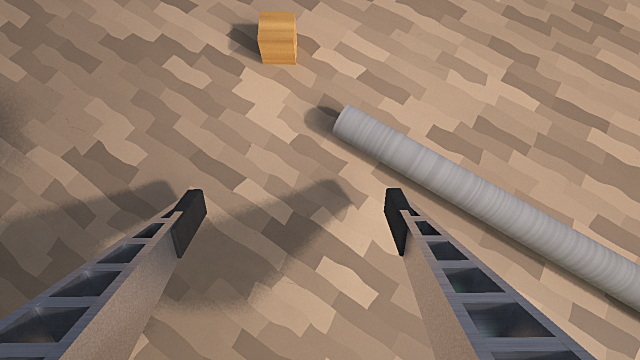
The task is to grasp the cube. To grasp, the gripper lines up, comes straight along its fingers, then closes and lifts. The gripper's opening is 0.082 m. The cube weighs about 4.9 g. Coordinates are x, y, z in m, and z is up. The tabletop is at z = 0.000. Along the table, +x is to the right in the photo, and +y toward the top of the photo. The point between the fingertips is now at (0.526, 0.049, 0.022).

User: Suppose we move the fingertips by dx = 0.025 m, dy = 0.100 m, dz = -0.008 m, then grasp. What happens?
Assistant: A finger hits the cube on the way in.

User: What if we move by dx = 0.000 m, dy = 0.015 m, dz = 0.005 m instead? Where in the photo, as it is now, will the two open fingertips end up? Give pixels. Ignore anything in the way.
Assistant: (205, 168) and (384, 167)
